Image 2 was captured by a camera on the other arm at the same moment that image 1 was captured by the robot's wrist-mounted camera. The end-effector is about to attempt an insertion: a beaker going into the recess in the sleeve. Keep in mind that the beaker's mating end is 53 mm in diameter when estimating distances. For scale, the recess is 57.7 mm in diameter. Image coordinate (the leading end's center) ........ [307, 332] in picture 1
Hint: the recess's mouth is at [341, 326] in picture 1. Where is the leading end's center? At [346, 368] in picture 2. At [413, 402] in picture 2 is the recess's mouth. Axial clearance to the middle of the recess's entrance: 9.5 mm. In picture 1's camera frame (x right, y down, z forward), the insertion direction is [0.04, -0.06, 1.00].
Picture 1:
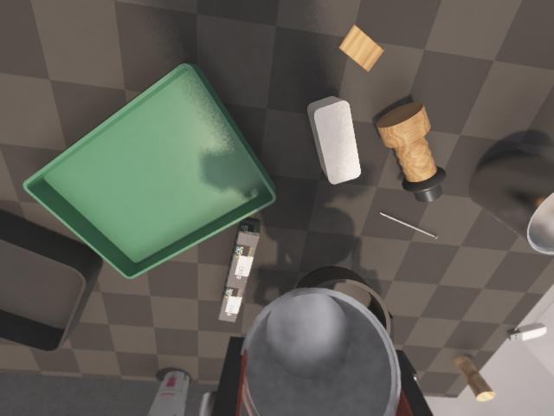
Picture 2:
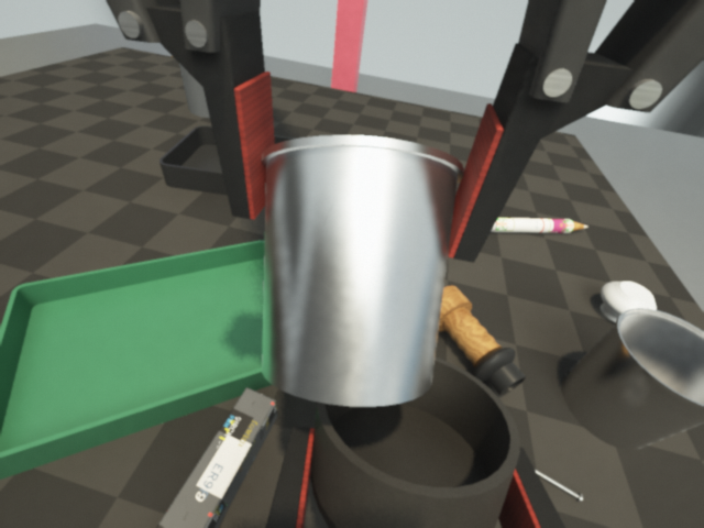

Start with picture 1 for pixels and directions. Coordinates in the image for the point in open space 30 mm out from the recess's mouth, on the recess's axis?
[354, 355]

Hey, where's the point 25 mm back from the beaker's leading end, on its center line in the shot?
[310, 343]

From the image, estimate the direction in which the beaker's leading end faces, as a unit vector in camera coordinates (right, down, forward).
[0.07, 0.23, 0.97]

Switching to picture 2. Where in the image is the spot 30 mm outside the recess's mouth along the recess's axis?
[429, 320]

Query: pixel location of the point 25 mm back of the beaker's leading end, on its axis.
[352, 290]

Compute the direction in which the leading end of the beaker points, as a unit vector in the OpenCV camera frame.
[-0.07, 1.00, 0.03]

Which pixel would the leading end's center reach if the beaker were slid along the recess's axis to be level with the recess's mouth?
[343, 392]

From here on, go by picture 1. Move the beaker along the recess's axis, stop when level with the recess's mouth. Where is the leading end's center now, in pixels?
[306, 324]

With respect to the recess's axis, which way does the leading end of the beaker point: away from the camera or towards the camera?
away

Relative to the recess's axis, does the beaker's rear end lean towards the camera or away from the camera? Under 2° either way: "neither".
towards

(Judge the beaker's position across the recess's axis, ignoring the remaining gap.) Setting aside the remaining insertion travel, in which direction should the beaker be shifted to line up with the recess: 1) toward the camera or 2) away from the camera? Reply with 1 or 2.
2

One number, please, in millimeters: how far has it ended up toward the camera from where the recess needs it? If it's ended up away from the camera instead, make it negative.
+8.0 mm

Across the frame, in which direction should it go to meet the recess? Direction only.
right

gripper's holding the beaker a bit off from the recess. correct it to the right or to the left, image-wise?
to the right

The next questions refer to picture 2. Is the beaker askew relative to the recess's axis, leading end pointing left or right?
right

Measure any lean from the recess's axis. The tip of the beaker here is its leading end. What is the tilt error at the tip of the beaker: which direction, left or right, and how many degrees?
Right, 4.4°
